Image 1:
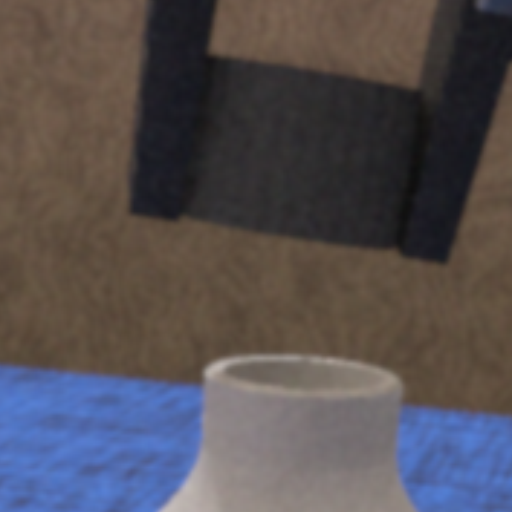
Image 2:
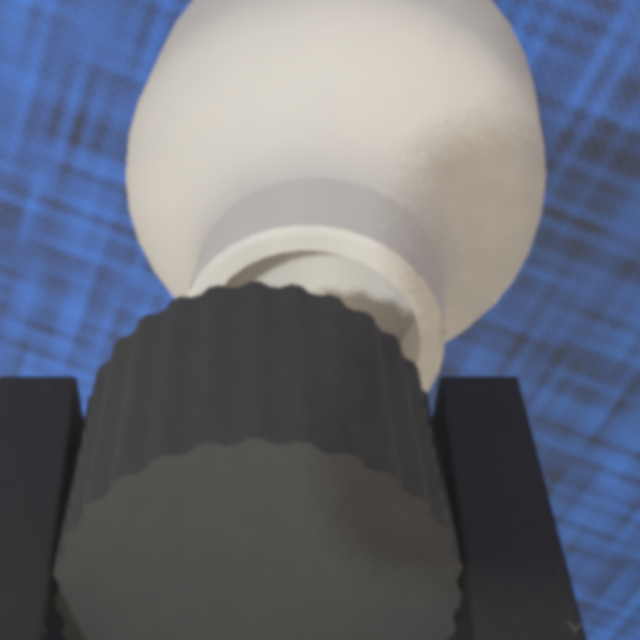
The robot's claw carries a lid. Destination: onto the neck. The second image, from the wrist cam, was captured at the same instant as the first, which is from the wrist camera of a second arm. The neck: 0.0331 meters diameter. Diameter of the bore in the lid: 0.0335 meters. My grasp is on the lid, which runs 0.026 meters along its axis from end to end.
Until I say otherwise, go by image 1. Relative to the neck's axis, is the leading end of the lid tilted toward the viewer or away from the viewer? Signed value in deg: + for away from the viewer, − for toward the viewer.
-3
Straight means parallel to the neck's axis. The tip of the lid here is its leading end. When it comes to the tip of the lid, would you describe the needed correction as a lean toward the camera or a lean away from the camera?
Away
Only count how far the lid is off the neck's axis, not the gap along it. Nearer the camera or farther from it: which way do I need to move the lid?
Nearer the camera.
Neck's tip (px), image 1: [303, 373]
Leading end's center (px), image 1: [284, 231]
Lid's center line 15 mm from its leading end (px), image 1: [299, 140]
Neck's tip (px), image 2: [311, 343]
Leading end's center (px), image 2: [258, 429]
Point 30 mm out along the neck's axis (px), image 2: [289, 506]
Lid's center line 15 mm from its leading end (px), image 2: [258, 521]
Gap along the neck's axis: 23.2 mm
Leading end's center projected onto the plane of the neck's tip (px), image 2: [279, 311]
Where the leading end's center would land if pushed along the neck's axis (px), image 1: [276, 368]
